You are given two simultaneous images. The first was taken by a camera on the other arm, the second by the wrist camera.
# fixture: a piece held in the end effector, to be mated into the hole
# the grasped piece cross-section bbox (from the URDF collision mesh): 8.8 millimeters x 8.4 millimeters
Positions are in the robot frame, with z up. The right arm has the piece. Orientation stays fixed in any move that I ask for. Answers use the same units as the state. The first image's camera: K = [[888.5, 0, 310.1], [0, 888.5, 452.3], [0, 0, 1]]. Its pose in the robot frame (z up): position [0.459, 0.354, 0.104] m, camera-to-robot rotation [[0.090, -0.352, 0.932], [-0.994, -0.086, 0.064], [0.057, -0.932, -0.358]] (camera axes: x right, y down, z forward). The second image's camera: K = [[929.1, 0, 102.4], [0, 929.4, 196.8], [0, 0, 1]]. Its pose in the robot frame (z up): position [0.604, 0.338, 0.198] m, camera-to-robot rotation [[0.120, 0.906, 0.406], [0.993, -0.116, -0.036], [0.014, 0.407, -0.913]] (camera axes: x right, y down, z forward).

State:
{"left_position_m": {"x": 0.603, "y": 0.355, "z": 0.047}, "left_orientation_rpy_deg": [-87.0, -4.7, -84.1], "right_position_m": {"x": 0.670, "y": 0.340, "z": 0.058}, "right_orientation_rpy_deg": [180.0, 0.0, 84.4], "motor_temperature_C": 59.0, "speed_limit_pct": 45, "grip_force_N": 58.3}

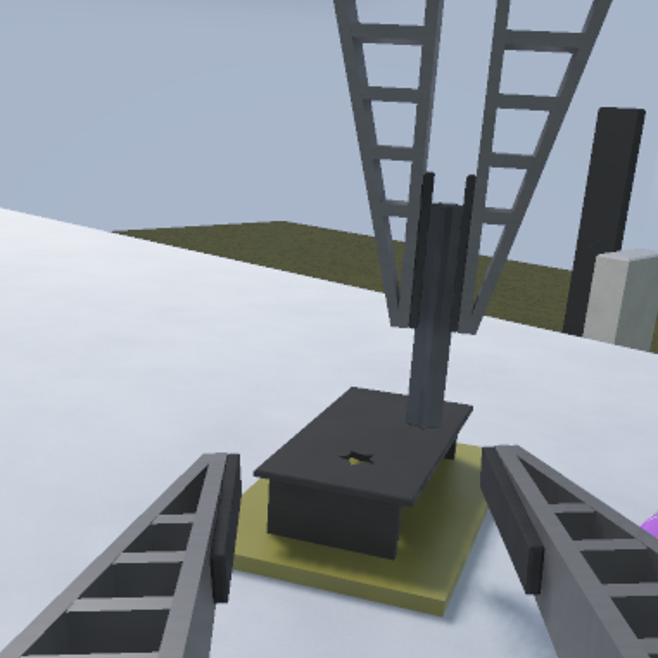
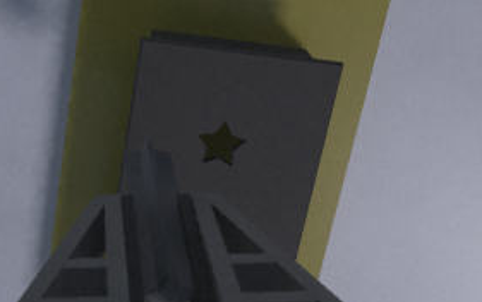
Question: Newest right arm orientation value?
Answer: [180.0, 0.0, 84.4]
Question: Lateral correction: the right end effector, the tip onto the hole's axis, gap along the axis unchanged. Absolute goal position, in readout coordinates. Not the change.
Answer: {"x": 0.674, "y": 0.355, "z": 0.058}
